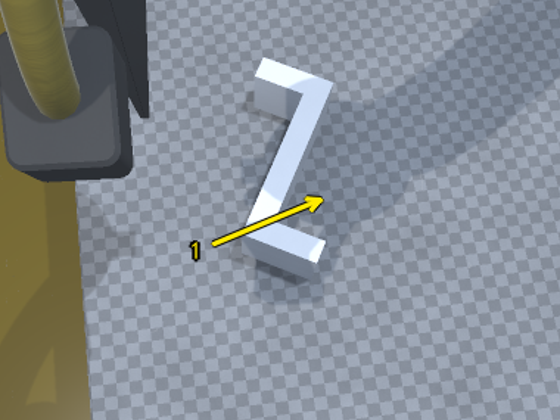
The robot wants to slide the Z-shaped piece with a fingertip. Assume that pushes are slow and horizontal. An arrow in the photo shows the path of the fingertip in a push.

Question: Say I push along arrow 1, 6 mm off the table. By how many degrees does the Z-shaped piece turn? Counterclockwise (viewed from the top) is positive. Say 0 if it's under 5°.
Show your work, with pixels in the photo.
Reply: The push goes from (214, 243) to (320, 199).
In the photo, it goes mostly right.
The center of mass is at (287, 169). Projected to the push's height, it's at (285, 177).
The push's line passes below the center of mass.
Pushing right, below the center of mass, turns it counterclockwise.
Answer: 34
